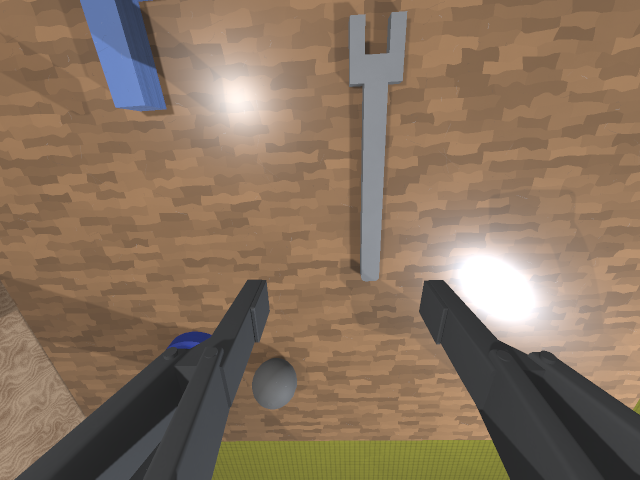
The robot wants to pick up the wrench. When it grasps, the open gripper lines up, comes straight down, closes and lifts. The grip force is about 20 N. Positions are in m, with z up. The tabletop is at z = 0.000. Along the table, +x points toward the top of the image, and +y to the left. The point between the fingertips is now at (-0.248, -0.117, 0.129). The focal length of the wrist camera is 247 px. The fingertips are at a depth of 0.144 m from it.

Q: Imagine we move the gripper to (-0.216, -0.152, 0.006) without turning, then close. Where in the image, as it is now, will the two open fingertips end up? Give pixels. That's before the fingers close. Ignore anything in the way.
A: (327, 197) and (417, 197)

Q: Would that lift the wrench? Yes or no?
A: Yes

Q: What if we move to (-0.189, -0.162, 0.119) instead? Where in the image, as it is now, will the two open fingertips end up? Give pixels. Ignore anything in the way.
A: (346, 193) and (518, 192)

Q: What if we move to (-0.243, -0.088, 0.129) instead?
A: (218, 288) and (371, 289)

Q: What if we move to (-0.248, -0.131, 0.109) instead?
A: (296, 278) and (432, 279)

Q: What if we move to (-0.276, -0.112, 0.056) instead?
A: (282, 274) and (381, 274)
